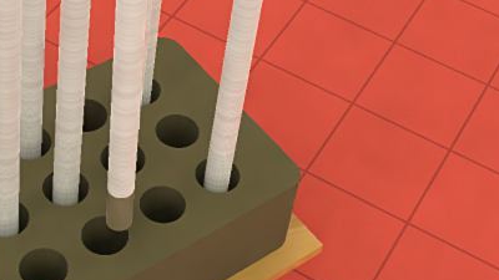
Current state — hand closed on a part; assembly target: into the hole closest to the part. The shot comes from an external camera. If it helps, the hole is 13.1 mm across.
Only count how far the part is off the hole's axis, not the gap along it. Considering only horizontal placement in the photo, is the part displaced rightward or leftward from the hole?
It's displaced rightward.
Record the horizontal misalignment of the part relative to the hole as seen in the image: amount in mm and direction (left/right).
4 mm right
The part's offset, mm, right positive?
4 mm
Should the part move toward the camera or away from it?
toward
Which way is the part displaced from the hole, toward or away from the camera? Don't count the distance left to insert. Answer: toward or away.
away
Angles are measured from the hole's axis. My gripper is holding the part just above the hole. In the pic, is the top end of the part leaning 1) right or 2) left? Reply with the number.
2
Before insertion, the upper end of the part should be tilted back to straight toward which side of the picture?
Right
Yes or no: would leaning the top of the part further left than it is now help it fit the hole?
no
